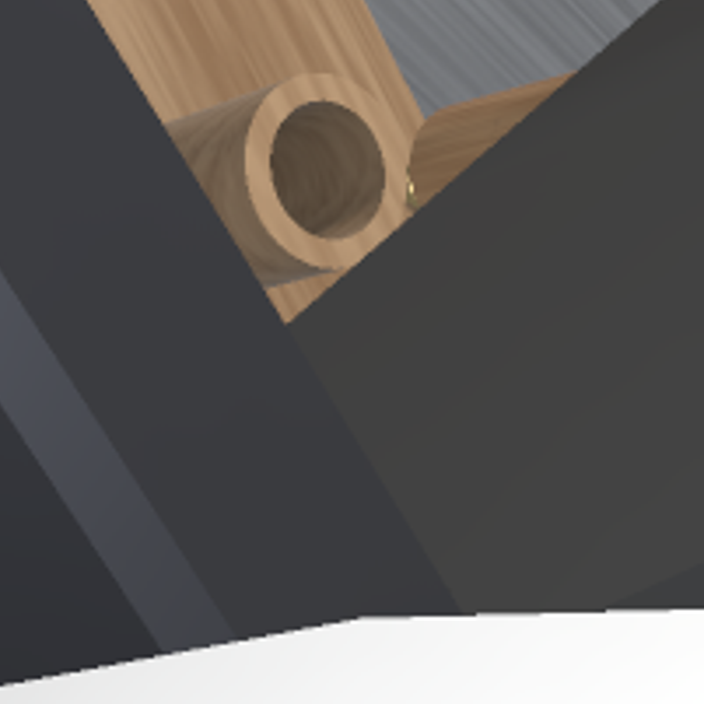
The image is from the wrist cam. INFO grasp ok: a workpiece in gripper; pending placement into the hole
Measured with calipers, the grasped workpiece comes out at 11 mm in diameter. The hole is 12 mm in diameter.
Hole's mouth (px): (329, 169)
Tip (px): (466, 171)
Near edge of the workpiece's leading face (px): (411, 188)
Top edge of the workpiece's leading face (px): (449, 105)
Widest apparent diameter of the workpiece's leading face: 137 px
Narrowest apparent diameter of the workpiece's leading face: 110 px
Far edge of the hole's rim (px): (381, 154)
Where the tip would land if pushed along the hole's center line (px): (342, 207)
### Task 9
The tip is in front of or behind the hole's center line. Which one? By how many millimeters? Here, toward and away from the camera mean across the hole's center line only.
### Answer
Behind, 0.3 mm
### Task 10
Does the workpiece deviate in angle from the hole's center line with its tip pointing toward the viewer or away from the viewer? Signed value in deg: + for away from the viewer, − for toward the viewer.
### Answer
6
